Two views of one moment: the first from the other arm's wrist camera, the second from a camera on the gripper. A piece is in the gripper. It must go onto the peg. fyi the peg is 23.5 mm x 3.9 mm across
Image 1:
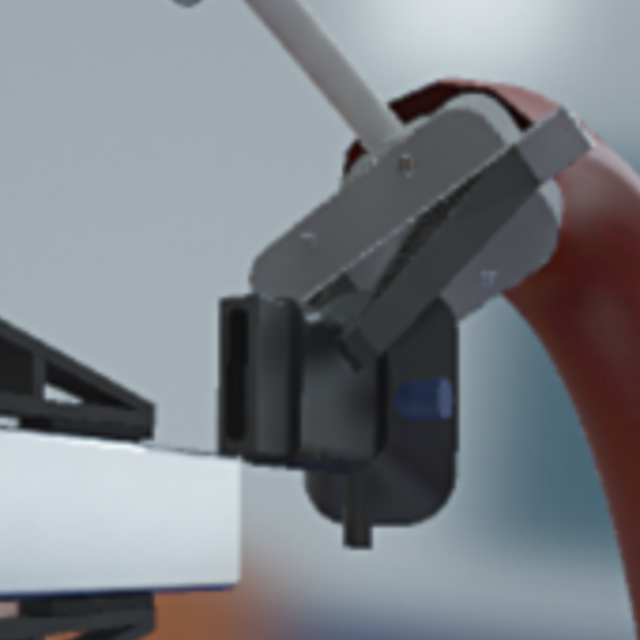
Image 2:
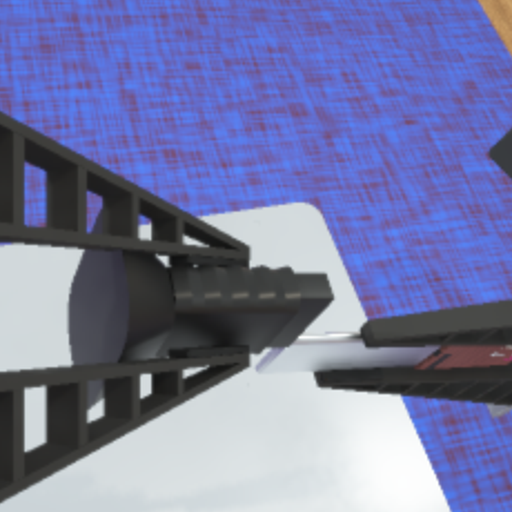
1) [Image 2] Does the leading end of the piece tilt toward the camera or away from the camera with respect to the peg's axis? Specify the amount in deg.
0°
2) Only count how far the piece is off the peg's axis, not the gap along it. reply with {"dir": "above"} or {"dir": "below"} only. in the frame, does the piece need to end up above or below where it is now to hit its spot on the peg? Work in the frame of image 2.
{"dir": "below"}
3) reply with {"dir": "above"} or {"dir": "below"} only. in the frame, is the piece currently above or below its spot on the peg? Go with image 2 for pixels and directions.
{"dir": "above"}
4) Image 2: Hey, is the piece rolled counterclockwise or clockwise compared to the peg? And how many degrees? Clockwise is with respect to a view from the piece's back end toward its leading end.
0°
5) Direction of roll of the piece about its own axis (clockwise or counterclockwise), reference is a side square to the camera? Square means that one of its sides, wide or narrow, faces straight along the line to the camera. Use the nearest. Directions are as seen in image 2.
counterclockwise
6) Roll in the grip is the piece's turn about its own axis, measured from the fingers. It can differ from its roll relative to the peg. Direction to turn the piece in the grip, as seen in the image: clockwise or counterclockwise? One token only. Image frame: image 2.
clockwise
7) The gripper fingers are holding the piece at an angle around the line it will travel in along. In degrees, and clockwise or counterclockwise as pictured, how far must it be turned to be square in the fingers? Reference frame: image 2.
30 degrees, clockwise
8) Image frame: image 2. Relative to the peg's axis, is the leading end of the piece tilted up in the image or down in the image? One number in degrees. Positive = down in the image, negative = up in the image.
0
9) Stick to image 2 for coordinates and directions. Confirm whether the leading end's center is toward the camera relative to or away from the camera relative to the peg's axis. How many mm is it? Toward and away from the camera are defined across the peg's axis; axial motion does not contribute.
toward, 23.0 mm
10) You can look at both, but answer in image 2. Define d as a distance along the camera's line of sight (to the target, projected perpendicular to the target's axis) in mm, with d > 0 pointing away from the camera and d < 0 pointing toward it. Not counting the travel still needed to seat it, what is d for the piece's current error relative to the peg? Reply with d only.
-23.0
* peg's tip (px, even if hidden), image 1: (232, 522)
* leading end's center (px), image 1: (236, 374)
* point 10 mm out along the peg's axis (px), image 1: (260, 523)
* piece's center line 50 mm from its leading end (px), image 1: (358, 403)
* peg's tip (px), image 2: (269, 354)
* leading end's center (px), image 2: (306, 312)
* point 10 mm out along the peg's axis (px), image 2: (240, 355)
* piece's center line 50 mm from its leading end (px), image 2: (133, 313)
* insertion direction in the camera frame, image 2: [0.88, 0.00, 0.47]
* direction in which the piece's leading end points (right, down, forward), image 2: [0.88, 0.00, 0.47]
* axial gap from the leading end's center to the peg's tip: 0.6 mm
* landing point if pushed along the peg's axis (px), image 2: (308, 311)
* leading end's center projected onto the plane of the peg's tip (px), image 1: (235, 373)
